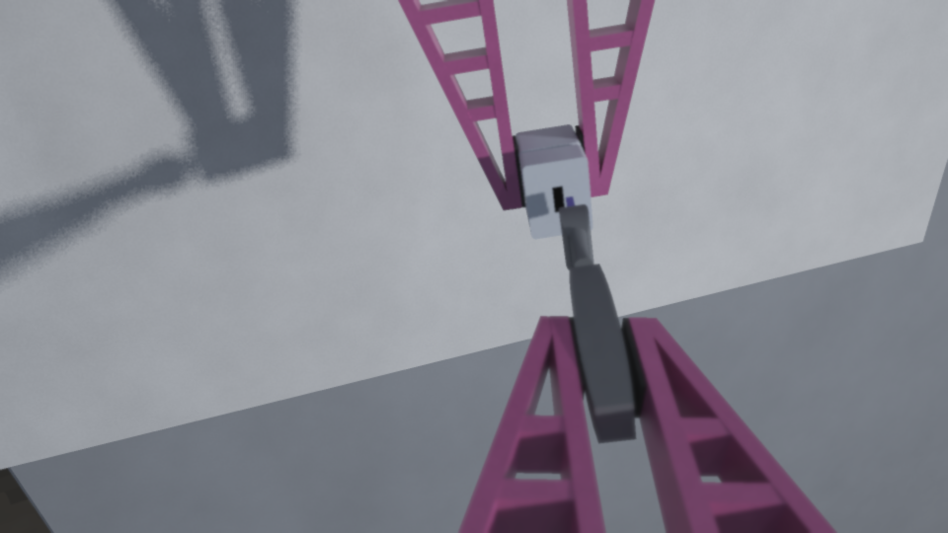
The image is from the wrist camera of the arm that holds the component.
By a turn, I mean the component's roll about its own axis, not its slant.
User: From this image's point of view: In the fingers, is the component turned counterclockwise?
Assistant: Yes
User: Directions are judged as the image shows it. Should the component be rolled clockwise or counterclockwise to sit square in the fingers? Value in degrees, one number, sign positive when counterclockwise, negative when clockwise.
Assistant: -11
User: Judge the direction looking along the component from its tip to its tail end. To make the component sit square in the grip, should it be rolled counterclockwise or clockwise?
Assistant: Counterclockwise
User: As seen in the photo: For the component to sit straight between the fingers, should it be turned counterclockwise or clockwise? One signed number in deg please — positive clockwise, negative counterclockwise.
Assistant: 11
